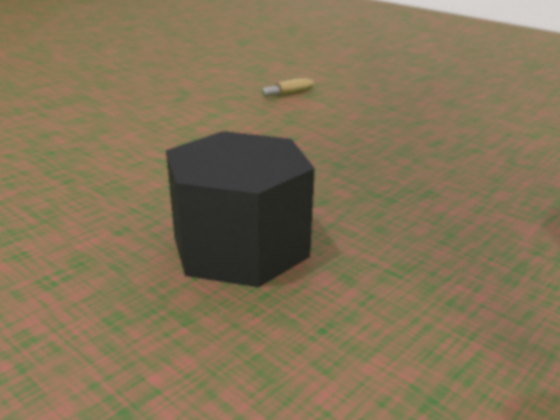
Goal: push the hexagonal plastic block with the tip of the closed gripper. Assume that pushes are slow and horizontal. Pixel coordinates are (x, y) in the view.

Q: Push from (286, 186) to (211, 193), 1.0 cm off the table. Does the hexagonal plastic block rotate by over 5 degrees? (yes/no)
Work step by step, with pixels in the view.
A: In the view, it goes mostly left.
The center of mass is at (239, 205). Projected to the push's height, it's at (240, 223).
The push's line passes above the center of mass.
Pushing left, above the center of mass, turns it counterclockwise.
Answer: yes
